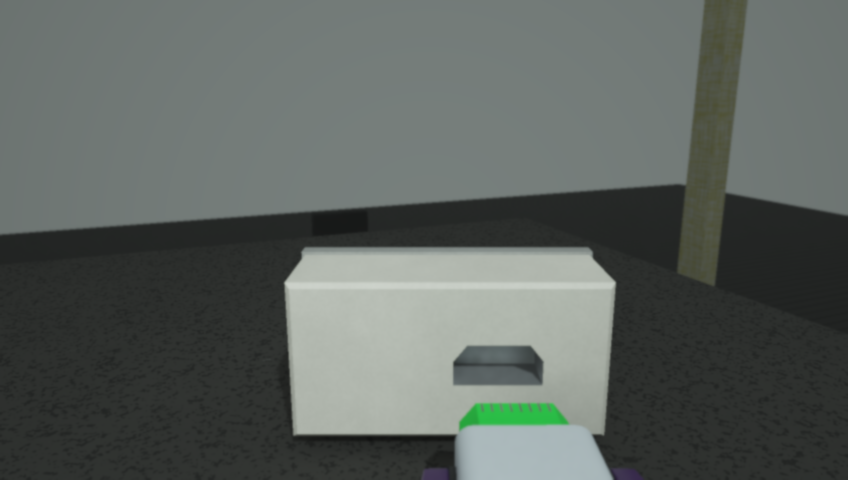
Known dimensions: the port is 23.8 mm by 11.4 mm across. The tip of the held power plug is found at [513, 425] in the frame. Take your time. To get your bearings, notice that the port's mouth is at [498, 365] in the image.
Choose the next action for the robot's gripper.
It's lined up and straight, so guide it straight in.
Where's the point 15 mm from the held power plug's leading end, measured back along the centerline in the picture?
[523, 466]
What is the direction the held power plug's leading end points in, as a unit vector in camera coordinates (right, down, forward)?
[-0.01, -0.24, 0.97]
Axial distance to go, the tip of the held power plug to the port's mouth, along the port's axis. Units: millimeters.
29.7 mm
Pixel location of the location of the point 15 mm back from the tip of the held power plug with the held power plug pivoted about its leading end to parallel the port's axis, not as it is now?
[523, 466]
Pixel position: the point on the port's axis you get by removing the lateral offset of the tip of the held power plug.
[513, 425]
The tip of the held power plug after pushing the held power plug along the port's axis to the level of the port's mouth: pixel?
[498, 365]
